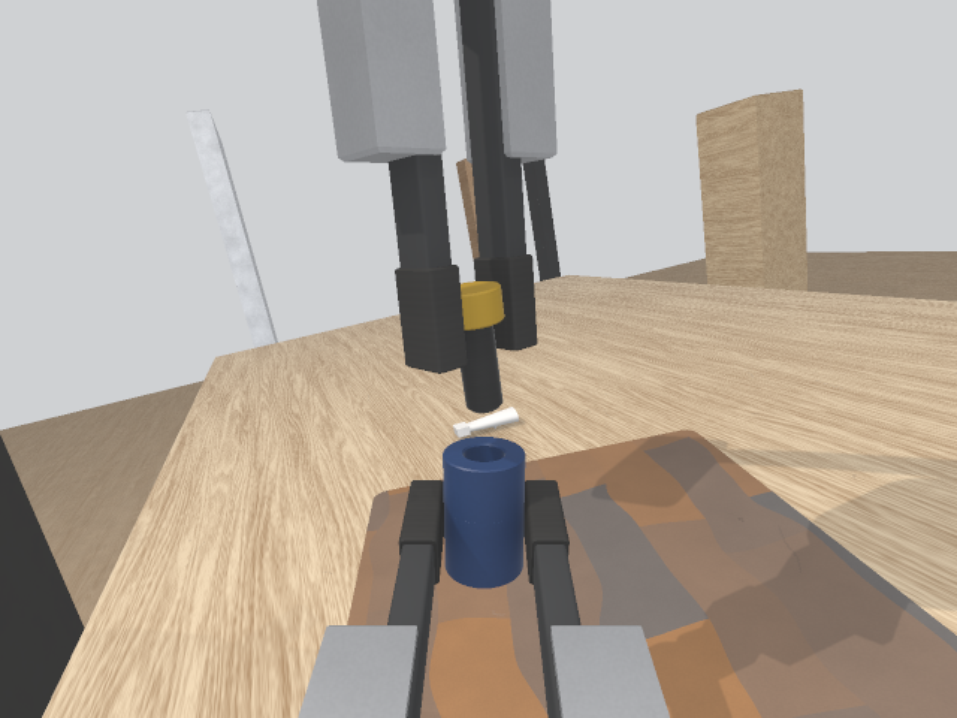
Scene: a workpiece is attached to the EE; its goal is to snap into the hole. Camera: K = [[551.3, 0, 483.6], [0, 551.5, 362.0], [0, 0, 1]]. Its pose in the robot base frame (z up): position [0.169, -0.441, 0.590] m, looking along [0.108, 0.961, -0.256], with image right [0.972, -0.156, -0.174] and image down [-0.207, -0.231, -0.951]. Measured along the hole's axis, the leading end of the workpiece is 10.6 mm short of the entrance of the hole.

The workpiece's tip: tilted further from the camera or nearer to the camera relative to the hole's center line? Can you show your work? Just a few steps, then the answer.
If it were straight, the workpiece would be seen about 70° from end-on
It's seen about 66° from end-on
Its rear end leans 70 - 66 = 4° nearer to the camera, so its tip points further from the camera
Answer: further
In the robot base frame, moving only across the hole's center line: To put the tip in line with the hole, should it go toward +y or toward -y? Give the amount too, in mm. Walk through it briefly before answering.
Move to the right ≈ -0.3 mm, along [0.97, -0.16, -0.17]
Move further from the camera ≈ -6.2 mm, along [0.16, 0.99, 0.00]
y: -0.3 × -0.16 + -6.2 × 0.99 = -6.1 mm
Answer: -y, 6.1 mm
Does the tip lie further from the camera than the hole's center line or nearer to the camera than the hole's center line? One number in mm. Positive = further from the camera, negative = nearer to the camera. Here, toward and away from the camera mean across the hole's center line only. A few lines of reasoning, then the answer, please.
Tip at (485, 407), hole at (484, 452)
Gap along the axis ≈ 10.6 mm
Pushed straight in, it lands at (485, 442)
Its miss has a component of 9.4 px further from the camera
Scale that way ≈ 1.5 px/mm
Offset = 9.4 / 1.5 = 6.3 mm
Answer: 6.3
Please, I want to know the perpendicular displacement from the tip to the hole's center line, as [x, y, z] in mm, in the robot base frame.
[-1.3, -6.1, 0.0]
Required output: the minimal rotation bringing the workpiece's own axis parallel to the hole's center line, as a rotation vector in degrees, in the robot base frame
[-3, 8, 1]
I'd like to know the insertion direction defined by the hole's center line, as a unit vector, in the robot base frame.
[-0.17, 0.03, -0.98]
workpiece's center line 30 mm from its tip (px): (470, 300)
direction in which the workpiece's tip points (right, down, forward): [0.13, 0.94, 0.32]
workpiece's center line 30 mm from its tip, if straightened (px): (485, 298)
